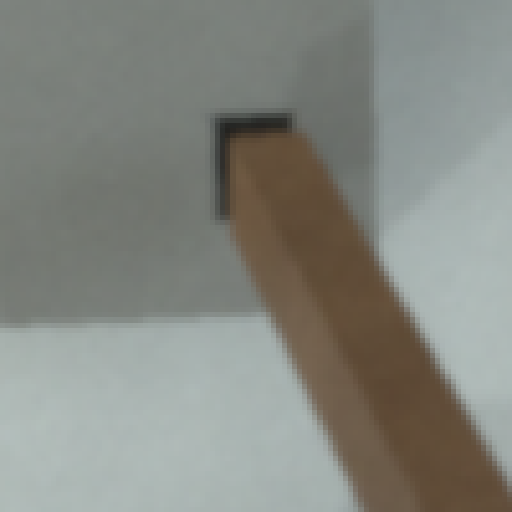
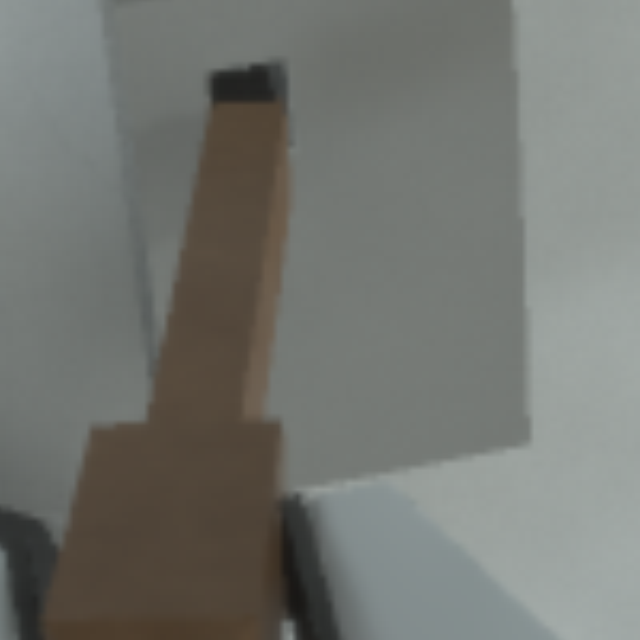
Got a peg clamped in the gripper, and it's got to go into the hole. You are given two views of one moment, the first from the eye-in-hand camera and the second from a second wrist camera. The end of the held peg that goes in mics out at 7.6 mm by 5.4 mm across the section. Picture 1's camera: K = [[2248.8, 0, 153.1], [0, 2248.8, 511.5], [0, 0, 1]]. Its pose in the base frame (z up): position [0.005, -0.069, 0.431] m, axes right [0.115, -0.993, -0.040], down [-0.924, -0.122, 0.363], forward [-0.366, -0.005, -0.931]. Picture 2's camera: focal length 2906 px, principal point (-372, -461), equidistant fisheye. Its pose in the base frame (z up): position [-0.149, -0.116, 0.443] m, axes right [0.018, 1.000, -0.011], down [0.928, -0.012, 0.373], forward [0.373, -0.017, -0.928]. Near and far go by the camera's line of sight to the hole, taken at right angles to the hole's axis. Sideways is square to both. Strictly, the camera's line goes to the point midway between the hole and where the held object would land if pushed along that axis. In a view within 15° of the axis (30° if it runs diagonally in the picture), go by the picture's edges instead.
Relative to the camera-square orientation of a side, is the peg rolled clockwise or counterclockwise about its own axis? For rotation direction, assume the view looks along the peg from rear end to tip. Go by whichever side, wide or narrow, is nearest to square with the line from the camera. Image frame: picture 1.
clockwise

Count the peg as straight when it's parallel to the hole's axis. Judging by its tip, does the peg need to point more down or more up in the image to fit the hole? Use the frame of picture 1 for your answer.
down

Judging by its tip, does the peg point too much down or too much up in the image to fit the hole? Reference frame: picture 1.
up

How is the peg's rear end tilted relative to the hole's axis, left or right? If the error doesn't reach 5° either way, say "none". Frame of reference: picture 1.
right
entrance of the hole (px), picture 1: (254, 167)
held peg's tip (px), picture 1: (266, 182)
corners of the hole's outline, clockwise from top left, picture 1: (212, 116), (292, 112), (296, 218), (218, 222)
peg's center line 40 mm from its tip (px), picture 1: (423, 480)
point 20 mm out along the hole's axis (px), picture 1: (255, 235)
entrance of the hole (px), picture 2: (251, 113)
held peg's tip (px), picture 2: (251, 150)
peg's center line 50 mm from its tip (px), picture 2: (195, 487)
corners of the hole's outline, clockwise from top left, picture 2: (207, 75), (285, 61), (294, 149), (217, 163)
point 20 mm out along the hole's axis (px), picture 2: (301, 272)
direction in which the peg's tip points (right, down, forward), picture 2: [0.26, -0.19, 0.95]
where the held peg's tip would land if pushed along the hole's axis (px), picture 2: (239, 114)
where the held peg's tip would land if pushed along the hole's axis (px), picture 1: (266, 168)
